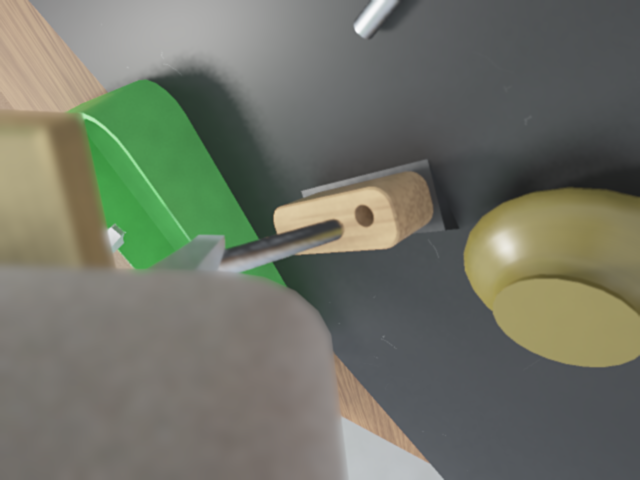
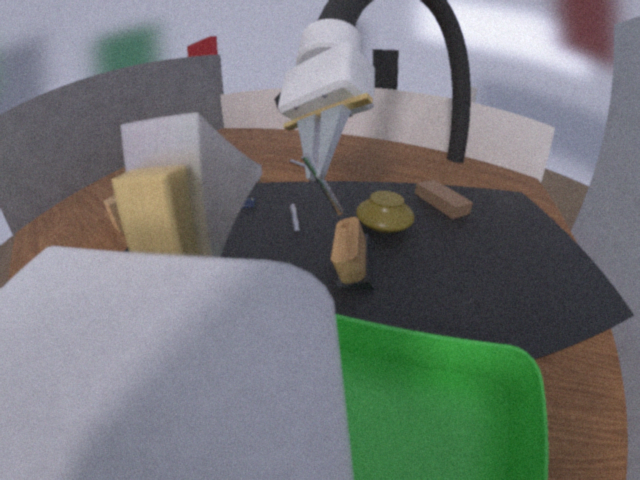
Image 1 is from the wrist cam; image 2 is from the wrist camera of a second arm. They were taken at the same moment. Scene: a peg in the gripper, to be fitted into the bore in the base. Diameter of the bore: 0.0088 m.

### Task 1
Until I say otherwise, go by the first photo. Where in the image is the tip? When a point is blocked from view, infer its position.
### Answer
(341, 227)

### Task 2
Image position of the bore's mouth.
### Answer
(364, 216)

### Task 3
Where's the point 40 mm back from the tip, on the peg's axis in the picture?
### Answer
(236, 259)

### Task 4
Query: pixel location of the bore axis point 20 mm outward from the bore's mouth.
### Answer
(328, 234)

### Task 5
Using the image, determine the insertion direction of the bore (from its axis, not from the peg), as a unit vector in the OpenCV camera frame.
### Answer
[0.68, -0.34, 0.65]

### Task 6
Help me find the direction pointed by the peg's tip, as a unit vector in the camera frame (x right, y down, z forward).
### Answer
[0.79, -0.25, 0.56]

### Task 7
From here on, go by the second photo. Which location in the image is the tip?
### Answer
(340, 214)

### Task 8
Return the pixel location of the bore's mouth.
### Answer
(345, 225)

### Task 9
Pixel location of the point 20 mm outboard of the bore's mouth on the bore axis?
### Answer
(338, 207)

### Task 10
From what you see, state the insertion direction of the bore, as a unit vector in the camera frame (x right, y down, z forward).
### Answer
[0.37, 0.78, 0.50]

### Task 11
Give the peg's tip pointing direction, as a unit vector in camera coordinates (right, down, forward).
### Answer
[0.48, 0.67, 0.57]

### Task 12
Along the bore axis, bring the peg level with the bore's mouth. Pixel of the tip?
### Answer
(345, 225)

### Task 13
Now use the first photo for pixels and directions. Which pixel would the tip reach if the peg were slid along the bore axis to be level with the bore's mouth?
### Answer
(363, 215)

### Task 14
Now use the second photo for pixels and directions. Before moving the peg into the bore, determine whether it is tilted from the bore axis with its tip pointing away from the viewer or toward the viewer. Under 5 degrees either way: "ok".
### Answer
Away

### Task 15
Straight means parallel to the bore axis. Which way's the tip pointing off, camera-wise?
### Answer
Away from the camera.

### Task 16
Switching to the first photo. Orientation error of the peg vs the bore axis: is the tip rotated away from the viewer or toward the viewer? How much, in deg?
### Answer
Toward, 6 degrees

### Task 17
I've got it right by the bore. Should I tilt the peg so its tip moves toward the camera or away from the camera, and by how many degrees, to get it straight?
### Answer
Tip away from the camera, 6°
